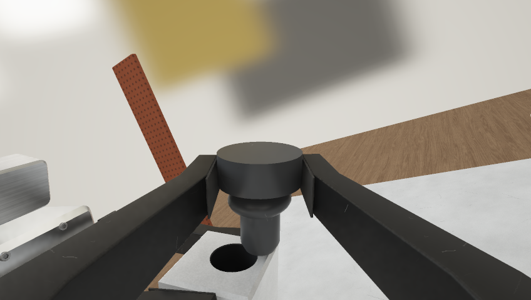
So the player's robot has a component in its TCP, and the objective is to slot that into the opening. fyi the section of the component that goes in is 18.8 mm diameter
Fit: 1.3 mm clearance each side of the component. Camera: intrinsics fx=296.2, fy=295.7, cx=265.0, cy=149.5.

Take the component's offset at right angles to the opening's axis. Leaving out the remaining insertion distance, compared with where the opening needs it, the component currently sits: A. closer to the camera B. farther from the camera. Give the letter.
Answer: B
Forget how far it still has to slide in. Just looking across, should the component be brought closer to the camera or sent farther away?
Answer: closer
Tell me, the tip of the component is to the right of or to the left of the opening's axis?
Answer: Right
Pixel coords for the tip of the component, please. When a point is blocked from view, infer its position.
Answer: (260, 246)
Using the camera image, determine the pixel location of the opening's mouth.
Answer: (233, 256)
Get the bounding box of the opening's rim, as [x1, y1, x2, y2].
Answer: [210, 243, 256, 271]
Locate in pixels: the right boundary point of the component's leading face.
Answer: (275, 246)
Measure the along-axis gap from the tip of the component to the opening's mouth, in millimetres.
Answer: 2.3 mm
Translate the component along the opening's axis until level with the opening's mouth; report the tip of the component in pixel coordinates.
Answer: (260, 250)
